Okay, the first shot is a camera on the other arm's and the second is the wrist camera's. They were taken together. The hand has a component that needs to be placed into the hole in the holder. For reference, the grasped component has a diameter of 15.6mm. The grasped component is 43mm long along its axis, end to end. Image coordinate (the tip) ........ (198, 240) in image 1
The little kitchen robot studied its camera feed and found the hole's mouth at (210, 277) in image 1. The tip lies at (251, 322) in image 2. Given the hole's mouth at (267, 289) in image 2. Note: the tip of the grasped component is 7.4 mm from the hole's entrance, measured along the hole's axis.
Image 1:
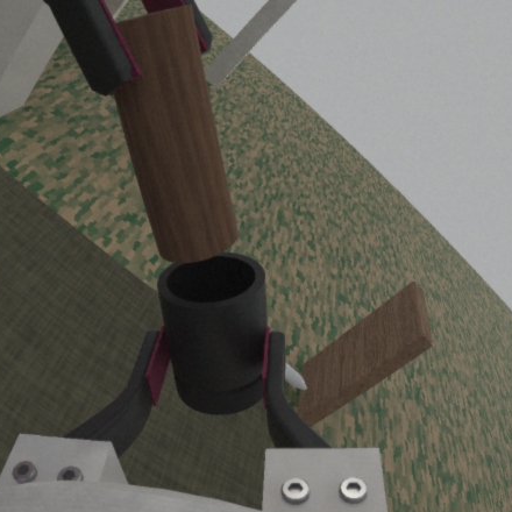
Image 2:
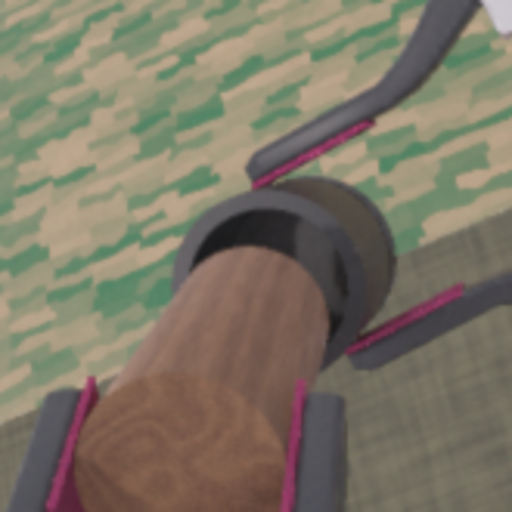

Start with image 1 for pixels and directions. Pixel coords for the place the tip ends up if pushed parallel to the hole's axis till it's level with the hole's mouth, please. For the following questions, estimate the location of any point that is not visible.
(201, 274)
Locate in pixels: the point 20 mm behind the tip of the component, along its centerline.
(172, 141)
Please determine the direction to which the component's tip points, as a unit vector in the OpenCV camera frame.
[0.13, 0.81, 0.57]
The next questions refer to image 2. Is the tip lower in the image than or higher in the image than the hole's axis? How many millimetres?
lower, 2.3 mm
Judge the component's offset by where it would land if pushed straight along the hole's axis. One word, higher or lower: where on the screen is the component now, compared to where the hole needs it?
lower
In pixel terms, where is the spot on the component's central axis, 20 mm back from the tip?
(223, 381)
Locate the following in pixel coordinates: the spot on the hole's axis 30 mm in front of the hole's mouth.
(193, 338)
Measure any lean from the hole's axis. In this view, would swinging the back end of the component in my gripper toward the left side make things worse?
No
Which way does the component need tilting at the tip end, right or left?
Right
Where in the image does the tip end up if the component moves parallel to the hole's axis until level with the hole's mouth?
(266, 311)
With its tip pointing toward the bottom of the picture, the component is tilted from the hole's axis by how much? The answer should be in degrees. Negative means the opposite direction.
-6
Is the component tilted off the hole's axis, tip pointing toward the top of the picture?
yes
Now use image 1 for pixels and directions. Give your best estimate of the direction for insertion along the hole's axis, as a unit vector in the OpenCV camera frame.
[0.00, 0.84, 0.54]
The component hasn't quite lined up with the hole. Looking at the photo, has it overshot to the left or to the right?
It has overshot to the left.
